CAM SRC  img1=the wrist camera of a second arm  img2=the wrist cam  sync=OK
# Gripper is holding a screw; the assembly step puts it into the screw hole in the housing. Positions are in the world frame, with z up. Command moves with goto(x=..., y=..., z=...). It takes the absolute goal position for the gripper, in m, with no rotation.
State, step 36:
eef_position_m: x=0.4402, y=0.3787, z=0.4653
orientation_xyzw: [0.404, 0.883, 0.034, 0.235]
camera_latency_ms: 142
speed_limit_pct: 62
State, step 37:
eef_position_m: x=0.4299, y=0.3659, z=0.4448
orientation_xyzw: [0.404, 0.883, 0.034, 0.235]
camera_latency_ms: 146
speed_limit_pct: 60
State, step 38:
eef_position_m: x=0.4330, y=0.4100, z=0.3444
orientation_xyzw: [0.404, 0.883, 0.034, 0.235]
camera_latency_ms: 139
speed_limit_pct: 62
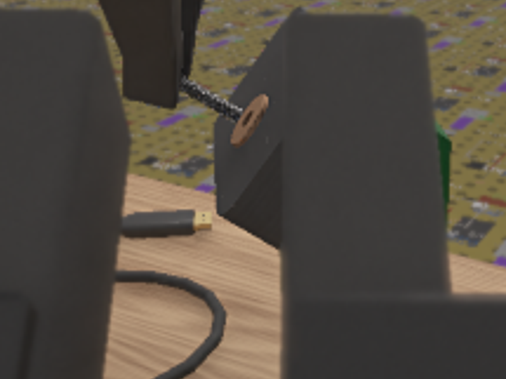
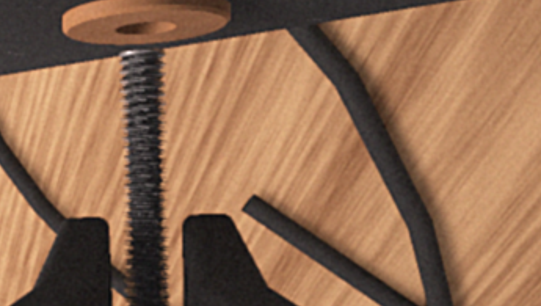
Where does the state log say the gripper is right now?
x=0.4330, y=0.4100, z=0.3444
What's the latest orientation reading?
[0.404, 0.883, 0.034, 0.235]
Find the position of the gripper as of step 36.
x=0.4402, y=0.3787, z=0.4653
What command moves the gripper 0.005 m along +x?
goto(x=0.4380, y=0.4100, z=0.3444)
